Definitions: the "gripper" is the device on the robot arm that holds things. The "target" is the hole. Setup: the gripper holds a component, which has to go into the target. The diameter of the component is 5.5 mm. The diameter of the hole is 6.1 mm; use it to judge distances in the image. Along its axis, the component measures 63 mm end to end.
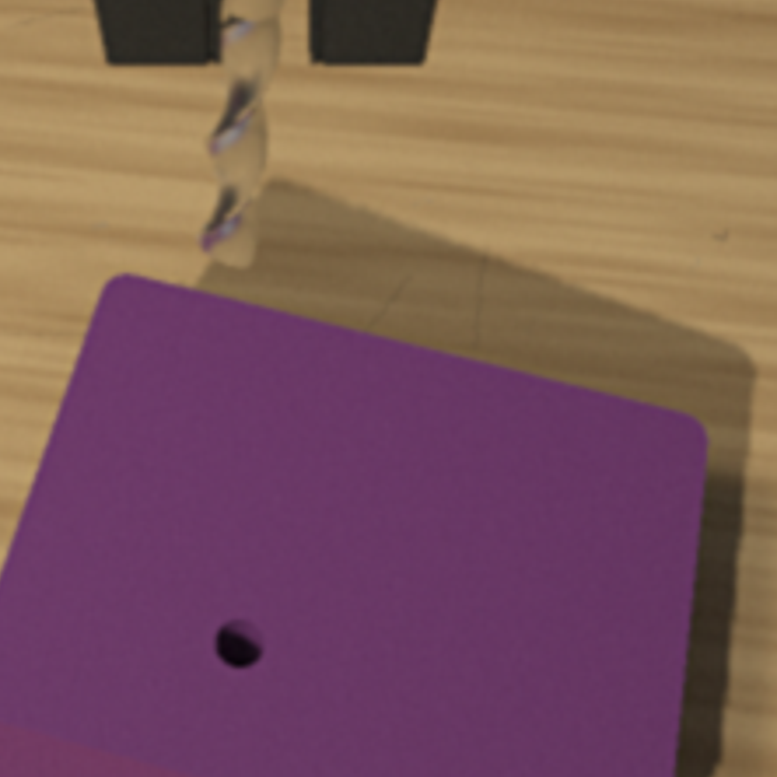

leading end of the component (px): (224, 251)
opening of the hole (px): (239, 643)
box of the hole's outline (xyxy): [214, 619, 264, 668]
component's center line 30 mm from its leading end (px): (247, 36)
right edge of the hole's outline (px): (264, 647)
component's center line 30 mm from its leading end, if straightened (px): (246, 37)
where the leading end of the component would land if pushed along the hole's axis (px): (184, 652)
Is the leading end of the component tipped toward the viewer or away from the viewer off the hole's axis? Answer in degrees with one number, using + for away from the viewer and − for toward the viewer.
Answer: 0
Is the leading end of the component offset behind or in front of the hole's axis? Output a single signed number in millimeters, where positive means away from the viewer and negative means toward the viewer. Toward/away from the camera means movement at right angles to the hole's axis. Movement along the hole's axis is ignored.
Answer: -2.0
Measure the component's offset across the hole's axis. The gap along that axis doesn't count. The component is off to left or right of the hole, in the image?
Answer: Left
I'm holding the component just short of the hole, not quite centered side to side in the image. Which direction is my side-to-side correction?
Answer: Rightward.
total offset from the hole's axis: 6.8 mm
